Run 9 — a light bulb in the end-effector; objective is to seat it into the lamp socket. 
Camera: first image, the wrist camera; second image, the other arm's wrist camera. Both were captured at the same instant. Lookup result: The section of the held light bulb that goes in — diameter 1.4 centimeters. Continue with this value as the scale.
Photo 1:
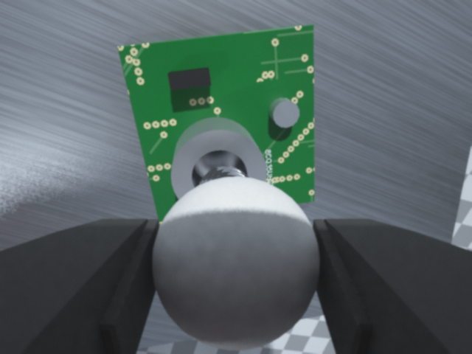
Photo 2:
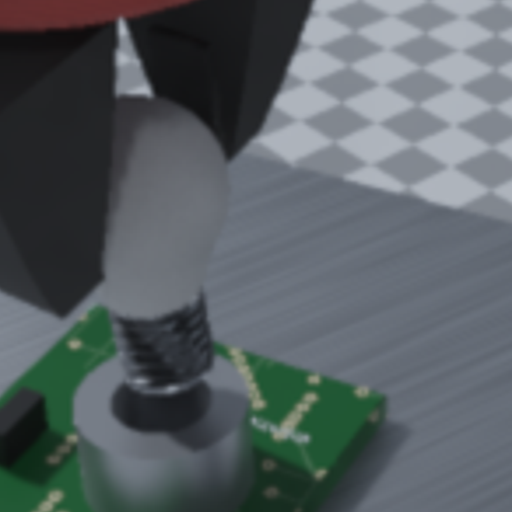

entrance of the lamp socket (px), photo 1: (219, 176)
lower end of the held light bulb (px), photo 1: (225, 191)
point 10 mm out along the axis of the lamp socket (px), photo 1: (222, 193)
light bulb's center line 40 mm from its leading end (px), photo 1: (243, 300)
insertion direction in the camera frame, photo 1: [-0.12, -0.39, 0.91]
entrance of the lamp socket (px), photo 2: (161, 400)
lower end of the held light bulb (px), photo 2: (169, 366)
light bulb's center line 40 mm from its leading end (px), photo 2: (120, 126)
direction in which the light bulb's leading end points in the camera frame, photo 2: [0.12, 0.84, 0.53]
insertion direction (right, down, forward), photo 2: [0.03, 0.83, 0.55]
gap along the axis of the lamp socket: 6.3 mm
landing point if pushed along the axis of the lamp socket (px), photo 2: (172, 400)
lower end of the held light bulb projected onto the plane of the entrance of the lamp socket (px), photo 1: (223, 181)
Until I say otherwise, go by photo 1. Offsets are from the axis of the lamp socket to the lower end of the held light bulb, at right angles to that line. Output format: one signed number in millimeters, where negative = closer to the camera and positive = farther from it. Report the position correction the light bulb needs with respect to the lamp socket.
-1.5
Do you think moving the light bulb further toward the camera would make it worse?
No
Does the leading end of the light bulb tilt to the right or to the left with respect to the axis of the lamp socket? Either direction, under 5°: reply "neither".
neither
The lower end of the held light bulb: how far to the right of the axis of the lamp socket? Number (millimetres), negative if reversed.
0.6
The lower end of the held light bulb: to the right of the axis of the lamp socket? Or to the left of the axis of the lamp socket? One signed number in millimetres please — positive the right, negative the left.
0.6
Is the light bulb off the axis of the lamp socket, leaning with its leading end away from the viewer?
yes
